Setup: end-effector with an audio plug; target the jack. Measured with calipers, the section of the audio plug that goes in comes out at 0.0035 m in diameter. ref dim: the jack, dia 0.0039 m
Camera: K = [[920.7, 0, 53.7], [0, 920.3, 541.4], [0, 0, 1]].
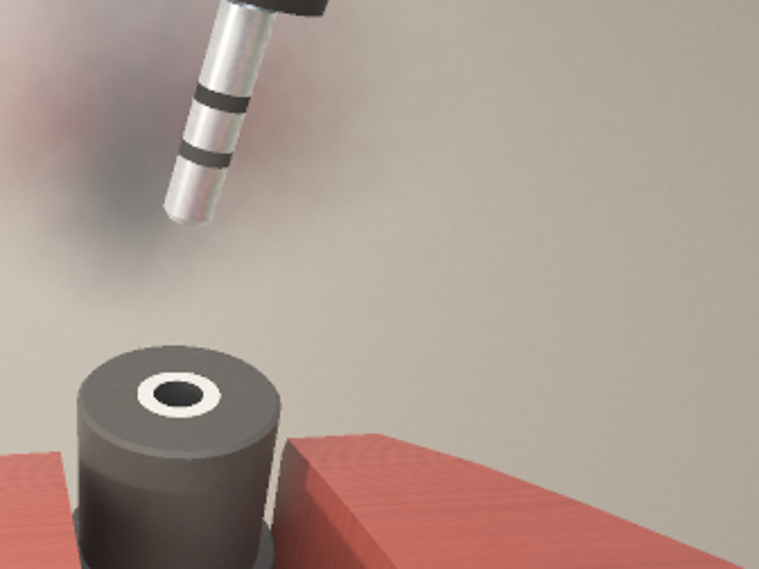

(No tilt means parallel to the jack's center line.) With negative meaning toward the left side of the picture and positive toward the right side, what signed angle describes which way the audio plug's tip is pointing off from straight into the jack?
-13°
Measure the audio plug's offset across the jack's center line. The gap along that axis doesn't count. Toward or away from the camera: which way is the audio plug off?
Away from the camera
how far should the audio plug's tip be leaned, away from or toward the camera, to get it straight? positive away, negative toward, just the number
+4°
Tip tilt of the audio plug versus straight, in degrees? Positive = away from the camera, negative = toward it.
-4°
